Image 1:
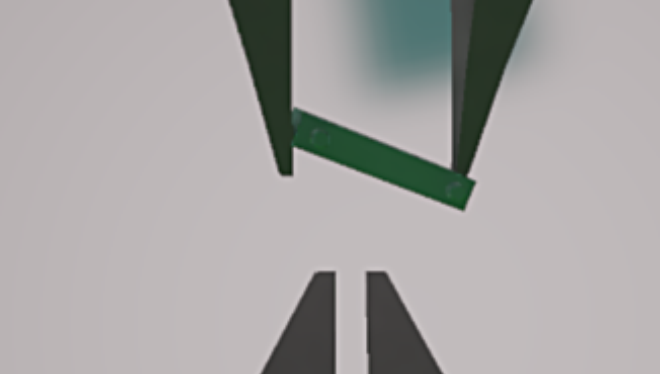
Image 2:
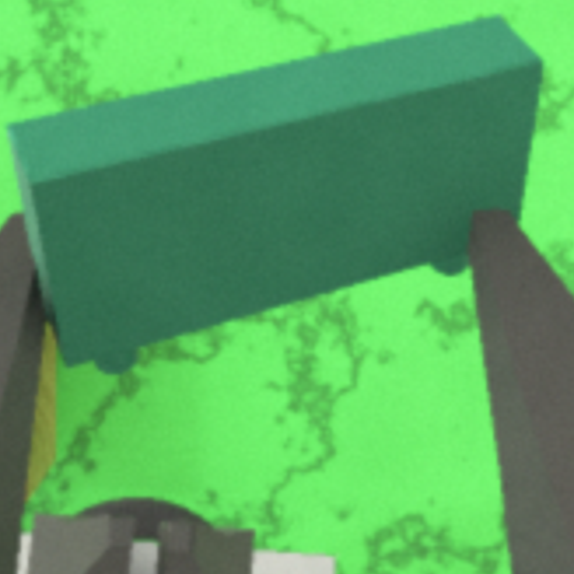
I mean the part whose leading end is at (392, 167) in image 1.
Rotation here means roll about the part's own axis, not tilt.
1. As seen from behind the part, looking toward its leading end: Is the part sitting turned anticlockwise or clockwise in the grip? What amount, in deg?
Anticlockwise, 20.6°
